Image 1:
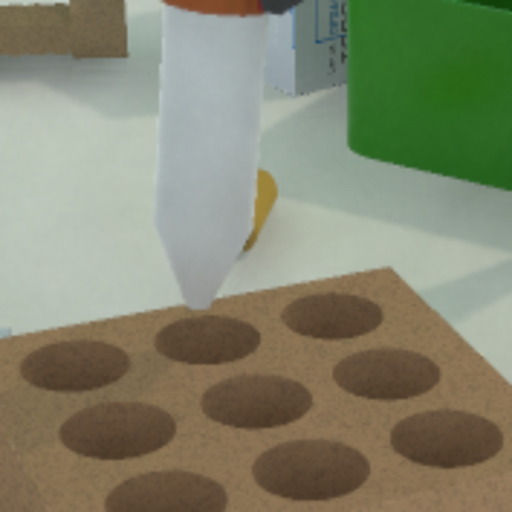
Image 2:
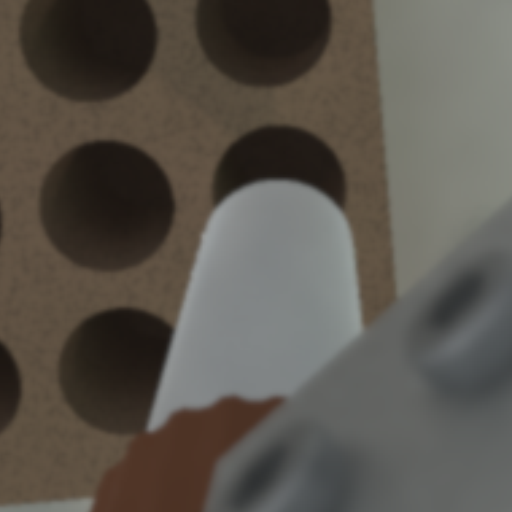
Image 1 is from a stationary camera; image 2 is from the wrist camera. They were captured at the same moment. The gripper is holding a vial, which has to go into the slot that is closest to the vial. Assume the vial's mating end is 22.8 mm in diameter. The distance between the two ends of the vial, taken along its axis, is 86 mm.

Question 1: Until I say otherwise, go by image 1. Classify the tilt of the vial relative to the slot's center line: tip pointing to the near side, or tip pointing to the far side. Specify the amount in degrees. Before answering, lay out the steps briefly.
Tip at [197, 304]
50 mm back along its center line: [211, 102]
If it were straight, that would be at [189, 104]
The difference has a component of 3.3 px to the far side
At about 1.62 px/mm, that's 3.3 / 1.62 = 2.0 mm
Its rear end leans asin(2.0 / 50) = 2° that way, so its tip points to the near side
Answer: 2° to the near side

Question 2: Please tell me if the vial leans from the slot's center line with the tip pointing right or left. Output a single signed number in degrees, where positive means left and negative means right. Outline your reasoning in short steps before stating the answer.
Tip at [197, 304]
50 mm back along its center line: [211, 102]
If it were straight, that would be at [189, 104]
The difference has a component of 21.3 px right
At about 4.53 px/mm, that's 21.3 / 4.53 = 4.7 mm
Its rear end leans asin(4.7 / 50) = 5° that way, so its tip points left
Answer: 5

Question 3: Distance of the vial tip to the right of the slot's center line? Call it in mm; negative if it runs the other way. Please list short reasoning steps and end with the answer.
Tip at [197, 304], slot at [207, 339]
Gap along the axis ≈ 9.1 mm
Pushed straight in, it lands at [199, 338]
Its miss has a component of 8.6 px left
Scale that way ≈ 4.28 px/mm
Offset = 8.6 / 4.28 = 2.0 mm
Answer: -2.0
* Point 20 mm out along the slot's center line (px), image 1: [205, 263]
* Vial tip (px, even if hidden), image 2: [282, 196]
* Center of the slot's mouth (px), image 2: [279, 191]
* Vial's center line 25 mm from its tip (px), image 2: [276, 266]
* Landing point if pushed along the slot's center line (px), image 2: [285, 181]
